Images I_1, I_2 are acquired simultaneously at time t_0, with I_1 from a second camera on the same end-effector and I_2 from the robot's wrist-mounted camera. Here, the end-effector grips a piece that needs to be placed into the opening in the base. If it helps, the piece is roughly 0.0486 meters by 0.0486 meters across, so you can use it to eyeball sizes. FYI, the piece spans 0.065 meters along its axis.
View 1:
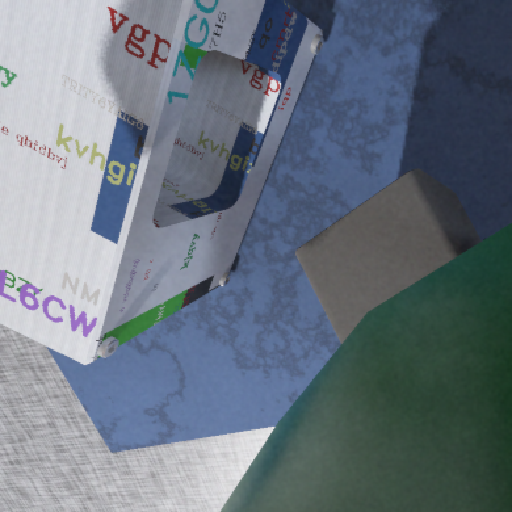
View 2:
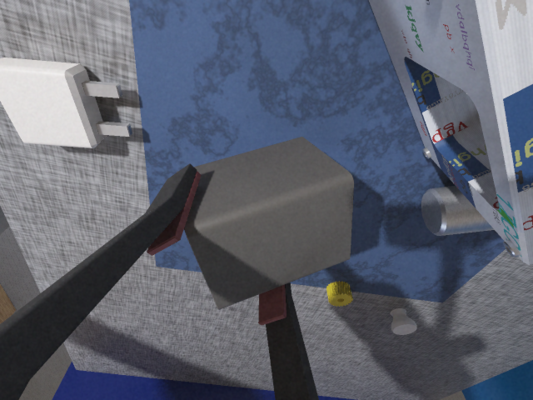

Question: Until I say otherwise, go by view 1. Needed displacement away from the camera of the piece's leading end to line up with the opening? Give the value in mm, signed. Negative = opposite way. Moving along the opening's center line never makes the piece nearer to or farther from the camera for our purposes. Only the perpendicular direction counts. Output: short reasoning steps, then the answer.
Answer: View 1: leading end at [381, 220], opening at [223, 145]
View 2: leading end at [324, 195], opening at [448, 129]
Let g be the gap along the axis, d the offset away from view 1's camera, and s the offset downward in view 1
s ≈ -4.8 mm
In view 1 it looks 53.1 mm out along the axis: 0.91 g + 0.41 d + 0.01 s = 53.1
In view 2 it looks 1.6 mm across the axis (down is positive): -0.79 d - 0.61 s = 1.6
Solving: g = 57.6 mm, d = 1.7 mm
Answer: -1.7
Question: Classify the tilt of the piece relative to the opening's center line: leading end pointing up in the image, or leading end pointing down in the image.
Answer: up
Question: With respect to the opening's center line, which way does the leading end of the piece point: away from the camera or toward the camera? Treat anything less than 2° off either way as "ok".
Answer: away
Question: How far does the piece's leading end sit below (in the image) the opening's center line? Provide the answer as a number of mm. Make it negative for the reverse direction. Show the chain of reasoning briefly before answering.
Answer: Leading end at [381, 220], opening at [223, 145]
Gap along the axis ≈ 57.4 mm
Pushed straight in, it lands at [232, 133]
Its miss has a component of 14.4 px up in the image
Scale that way ≈ 3.02 px/mm
Offset = 14.4 / 3.02 = 4.8 mm
Answer: -4.8
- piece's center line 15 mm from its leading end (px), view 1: [401, 257]
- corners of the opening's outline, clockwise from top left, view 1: [203, 44], [285, 76], [236, 206], [147, 231]
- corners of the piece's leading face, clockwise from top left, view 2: [300, 134], [355, 175], [350, 262], [305, 208]
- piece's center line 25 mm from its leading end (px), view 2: [278, 211]
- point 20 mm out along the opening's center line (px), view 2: [398, 154]
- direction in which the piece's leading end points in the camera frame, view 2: [0.94, -0.30, 0.19]
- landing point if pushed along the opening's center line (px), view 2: [446, 134]
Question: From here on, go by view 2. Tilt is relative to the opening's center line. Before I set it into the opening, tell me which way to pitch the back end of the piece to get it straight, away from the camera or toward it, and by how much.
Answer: Away from the camera by 34°
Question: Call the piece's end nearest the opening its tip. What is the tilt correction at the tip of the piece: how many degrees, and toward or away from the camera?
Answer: 34° toward the camera
